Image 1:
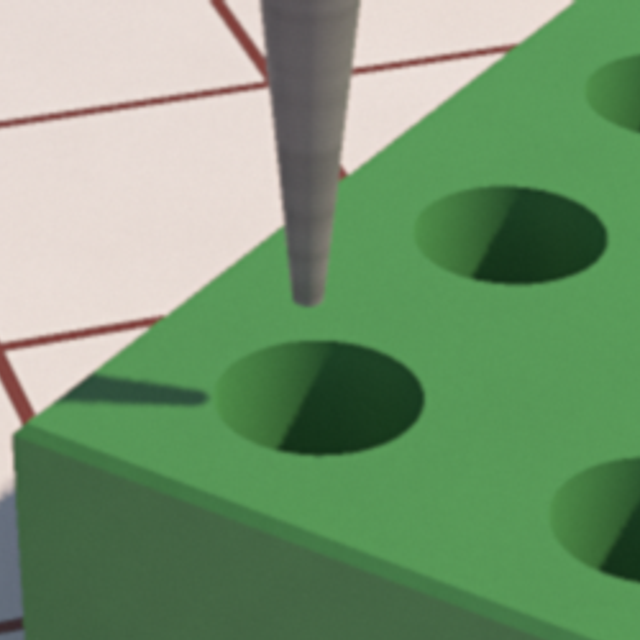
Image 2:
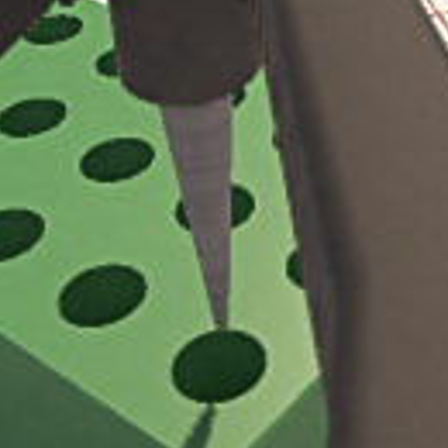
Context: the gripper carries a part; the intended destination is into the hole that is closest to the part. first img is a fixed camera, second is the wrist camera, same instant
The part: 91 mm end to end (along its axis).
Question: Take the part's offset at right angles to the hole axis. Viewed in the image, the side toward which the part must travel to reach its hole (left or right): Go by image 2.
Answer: Left
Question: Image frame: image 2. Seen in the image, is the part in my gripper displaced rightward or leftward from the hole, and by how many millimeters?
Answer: Rightward, 1.2 mm
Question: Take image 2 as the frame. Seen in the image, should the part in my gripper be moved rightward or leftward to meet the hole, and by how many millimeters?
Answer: Leftward, 1.2 mm
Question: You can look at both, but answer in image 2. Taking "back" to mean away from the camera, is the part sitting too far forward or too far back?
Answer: too far forward
